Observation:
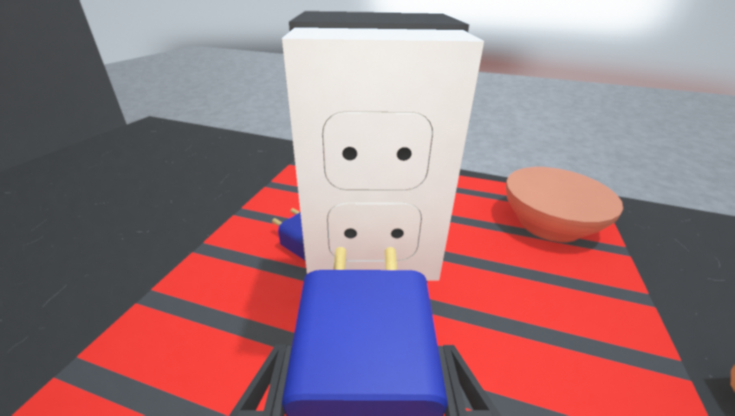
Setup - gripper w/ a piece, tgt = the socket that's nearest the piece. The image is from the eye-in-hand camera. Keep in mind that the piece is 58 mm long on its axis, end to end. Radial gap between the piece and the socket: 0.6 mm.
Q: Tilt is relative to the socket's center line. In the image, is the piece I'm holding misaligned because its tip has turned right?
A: Yes
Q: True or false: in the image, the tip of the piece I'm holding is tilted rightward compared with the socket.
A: True
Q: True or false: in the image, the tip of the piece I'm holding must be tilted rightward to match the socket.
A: False
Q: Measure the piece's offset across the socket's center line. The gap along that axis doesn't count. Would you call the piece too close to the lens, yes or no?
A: No
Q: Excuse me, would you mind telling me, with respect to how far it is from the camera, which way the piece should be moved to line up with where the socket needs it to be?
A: Nearer the camera
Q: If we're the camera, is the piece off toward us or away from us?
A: away from us
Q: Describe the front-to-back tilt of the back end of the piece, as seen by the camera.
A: Leaning away from the camera
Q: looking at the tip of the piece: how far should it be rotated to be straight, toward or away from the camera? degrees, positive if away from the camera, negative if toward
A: +5°
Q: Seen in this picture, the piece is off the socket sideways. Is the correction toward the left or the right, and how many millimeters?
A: Toward the right, 3.7 mm
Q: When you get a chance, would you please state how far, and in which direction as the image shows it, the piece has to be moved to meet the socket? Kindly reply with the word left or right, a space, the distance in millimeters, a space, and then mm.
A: right 3.7 mm
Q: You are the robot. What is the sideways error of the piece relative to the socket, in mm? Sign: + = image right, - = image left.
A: -3.7 mm
